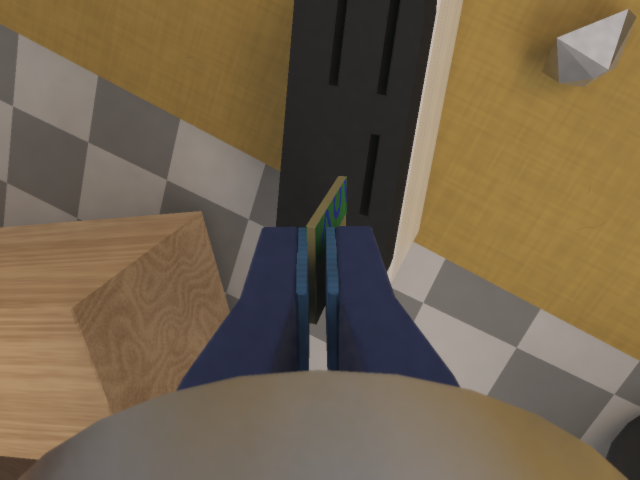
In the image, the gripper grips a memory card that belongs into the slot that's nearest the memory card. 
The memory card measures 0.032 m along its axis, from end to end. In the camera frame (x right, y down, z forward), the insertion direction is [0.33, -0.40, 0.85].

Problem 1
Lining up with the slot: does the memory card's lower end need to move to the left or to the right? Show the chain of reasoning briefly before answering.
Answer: Leading end at (342, 219), slot at (368, 176)
Gap along the axis ≈ 20.2 mm
Pushed straight in, it lands at (363, 193)
Its miss has a component of 4.5 px to the left
Scale that way ≈ 3.43 px/mm
Offset = 4.5 / 3.43 = 1.3 mm
Answer: Right

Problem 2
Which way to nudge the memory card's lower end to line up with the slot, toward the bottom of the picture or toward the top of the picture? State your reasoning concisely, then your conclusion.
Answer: Leading end at (342, 219), slot at (368, 176)
Gap along the axis ≈ 20.2 mm
Pushed straight in, it lands at (363, 193)
Its miss has a component of 17.2 px toward the bottom of the picture
Scale that way ≈ 3.32 px/mm
Offset = 17.2 / 3.32 = 5.2 mm
Answer: Up

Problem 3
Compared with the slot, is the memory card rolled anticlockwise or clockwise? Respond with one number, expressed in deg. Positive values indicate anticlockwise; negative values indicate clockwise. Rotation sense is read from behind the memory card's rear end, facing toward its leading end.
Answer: 6

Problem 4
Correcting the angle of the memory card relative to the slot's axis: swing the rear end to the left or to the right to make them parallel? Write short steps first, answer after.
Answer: Leading end at (342, 219)
30 mm back along its center line: (313, 272)
If it were straight, that would be at (301, 270)
The difference has a component of 12.4 px to the right
At about 4.33 px/mm, that's 12.4 / 4.33 = 2.9 mm
Its rear end leans asin(2.9 / 30) = 6° that way, so its leading end points to the left
Answer: Left

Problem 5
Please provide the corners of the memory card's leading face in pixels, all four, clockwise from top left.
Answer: (338, 175), (346, 176), (345, 261), (338, 260)

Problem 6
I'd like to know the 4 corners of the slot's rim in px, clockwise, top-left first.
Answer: (370, 134), (379, 136), (367, 216), (358, 214)

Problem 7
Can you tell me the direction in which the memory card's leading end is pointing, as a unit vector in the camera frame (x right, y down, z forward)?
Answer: [0.24, -0.42, 0.88]

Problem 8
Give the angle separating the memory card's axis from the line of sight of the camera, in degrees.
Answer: 26°

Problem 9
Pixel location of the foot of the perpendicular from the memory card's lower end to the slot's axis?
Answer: (347, 201)
